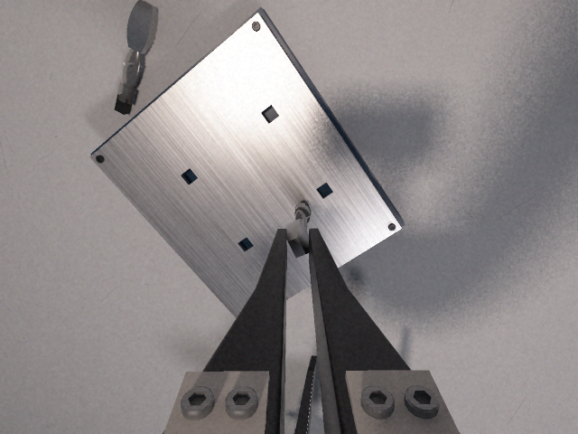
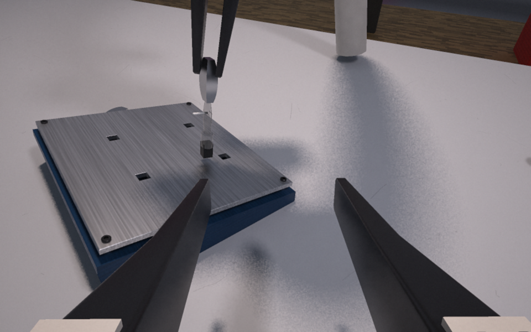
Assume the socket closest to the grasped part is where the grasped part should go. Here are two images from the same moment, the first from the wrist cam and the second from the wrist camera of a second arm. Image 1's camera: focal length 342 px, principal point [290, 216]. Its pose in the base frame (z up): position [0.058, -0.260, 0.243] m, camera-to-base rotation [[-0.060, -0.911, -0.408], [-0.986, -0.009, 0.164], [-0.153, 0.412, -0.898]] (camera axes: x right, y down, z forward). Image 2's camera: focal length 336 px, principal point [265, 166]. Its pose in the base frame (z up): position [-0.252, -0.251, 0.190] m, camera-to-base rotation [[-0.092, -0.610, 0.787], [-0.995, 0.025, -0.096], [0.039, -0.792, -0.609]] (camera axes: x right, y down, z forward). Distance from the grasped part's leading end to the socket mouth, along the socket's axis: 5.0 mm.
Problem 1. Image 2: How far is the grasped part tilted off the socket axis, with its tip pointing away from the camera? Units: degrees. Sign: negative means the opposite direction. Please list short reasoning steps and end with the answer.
Tip at [206, 155]
50 mm back along its center line: [208, 94]
If it were straight, that would be at [211, 96]
The difference has a component of 1.6 px away from the camera
At about 0.51 px/mm, that's 1.6 / 0.51 = 3.1 mm
Its rear end leans asin(3.1 / 50) = 4° that way, so its tip points toward the camera
Answer: -4
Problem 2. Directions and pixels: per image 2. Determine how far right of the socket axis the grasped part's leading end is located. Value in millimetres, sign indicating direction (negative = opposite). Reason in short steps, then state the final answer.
Tip at [206, 155], socket at [224, 156]
Gap along the axis ≈ 5.0 mm
Pushed straight in, it lands at [205, 161]
Its miss has a component of 17.9 px left
Scale that way ≈ 1.23 px/mm
Offset = 17.9 / 1.23 = 14.6 mm
Answer: -14.6
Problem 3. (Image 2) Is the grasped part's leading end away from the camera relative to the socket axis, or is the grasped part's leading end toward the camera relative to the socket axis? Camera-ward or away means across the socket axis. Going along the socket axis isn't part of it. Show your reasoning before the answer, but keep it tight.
Image 2: tip at [206, 155], socket at [224, 156]
Image 1: tip at [303, 207], socket at [324, 190]
Let g be the gap along the axis, d the offset away from image 2's camera, and s the offset to the right in image 2
s ≈ -14.5 mm
In image 2 it looks -1.3 mm out along the axis: 0.86 g + 0.51 d + 0.02 s = -1.3
In image 1 it looks 7.6 mm out along the axis: 0.27 g - 0.93 d + 0.24 s = 7.6
Solving: g = 5.0 mm, d = -10.5 mm
Answer: toward
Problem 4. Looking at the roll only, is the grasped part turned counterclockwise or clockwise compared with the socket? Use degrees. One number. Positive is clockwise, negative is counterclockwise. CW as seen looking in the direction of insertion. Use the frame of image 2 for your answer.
11
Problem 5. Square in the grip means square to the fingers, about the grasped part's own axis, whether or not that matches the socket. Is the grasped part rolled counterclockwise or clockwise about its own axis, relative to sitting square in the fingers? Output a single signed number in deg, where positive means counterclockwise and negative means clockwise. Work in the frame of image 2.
25
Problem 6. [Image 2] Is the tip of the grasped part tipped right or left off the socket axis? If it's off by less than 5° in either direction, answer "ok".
ok
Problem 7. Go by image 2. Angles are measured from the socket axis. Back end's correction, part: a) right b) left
a
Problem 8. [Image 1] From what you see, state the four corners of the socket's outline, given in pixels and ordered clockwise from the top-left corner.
[316, 189], [326, 182], [333, 191], [323, 198]
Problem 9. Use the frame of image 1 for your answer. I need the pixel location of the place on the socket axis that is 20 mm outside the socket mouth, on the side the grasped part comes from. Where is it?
[326, 198]
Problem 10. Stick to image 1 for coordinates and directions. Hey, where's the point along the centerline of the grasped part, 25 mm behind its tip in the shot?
[301, 218]
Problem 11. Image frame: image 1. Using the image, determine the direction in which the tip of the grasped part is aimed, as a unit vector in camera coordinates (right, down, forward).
[0.08, -0.27, 0.96]
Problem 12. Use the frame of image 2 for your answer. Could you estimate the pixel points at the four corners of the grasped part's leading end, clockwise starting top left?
[200, 154], [209, 153], [212, 157], [203, 158]
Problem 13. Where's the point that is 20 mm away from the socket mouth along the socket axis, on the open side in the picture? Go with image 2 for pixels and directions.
[226, 135]
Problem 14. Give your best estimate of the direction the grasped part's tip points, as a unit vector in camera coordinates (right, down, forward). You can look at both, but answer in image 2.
[-0.11, 0.87, 0.47]
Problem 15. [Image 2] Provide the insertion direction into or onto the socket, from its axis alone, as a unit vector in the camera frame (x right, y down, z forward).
[-0.16, 0.84, 0.52]
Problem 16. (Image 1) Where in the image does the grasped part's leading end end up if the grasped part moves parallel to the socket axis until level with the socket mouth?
[303, 205]
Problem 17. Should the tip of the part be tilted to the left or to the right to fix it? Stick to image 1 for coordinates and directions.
The tip should be tilted to the left.
